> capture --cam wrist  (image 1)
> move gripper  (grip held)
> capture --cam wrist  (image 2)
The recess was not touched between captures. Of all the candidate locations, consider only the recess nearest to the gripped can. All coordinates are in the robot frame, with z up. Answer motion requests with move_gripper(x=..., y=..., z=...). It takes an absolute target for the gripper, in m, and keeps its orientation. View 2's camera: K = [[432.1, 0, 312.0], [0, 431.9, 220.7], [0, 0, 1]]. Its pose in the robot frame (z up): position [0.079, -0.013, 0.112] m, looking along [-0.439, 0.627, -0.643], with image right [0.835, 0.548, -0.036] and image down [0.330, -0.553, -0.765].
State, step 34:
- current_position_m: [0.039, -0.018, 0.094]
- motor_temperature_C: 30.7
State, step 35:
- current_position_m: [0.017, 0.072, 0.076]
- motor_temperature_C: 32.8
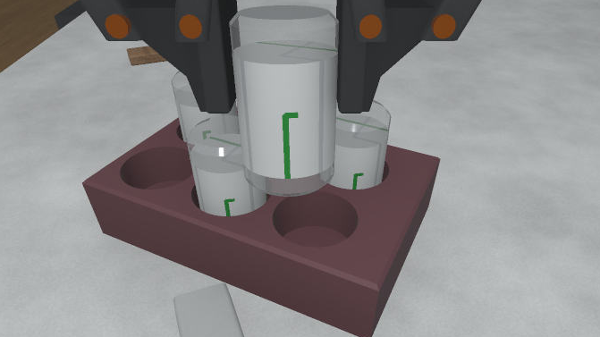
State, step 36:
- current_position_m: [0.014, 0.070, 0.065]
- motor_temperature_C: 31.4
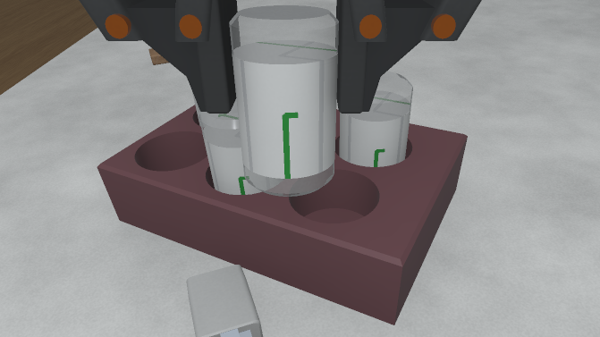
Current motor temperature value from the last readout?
31.4 C
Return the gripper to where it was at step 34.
move_gripper(x=0.039, y=-0.018, z=0.094)
